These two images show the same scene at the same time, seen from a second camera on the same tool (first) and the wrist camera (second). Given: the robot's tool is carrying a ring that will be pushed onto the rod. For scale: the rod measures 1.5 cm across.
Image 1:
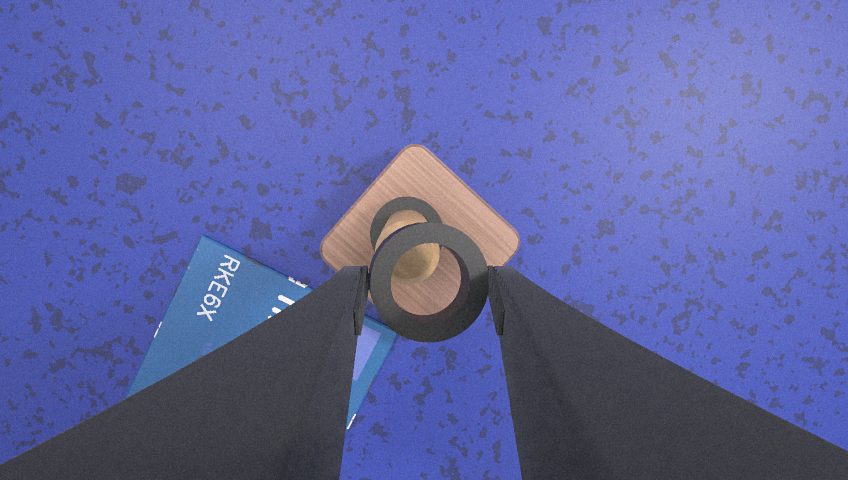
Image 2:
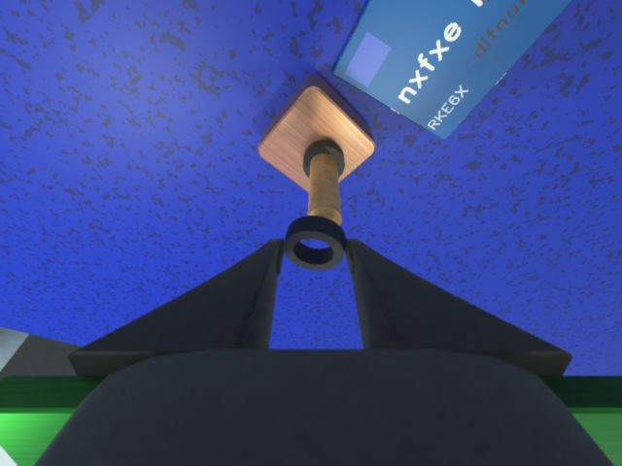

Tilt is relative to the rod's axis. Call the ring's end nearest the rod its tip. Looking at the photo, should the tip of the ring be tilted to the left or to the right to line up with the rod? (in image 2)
To the left.

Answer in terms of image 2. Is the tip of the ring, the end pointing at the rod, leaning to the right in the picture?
Yes

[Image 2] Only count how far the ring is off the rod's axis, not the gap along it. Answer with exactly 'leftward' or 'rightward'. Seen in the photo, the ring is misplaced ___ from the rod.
leftward

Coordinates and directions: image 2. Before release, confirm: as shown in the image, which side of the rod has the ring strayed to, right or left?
Left

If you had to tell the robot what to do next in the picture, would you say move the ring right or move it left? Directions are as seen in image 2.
I'd say move it right.

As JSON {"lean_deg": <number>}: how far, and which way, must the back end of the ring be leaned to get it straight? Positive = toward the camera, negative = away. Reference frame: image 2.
{"lean_deg": 3}

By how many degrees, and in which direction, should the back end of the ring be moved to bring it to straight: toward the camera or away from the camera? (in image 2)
3°, toward the camera

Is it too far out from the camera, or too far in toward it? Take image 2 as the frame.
Too far in toward the camera, 3.7 mm.
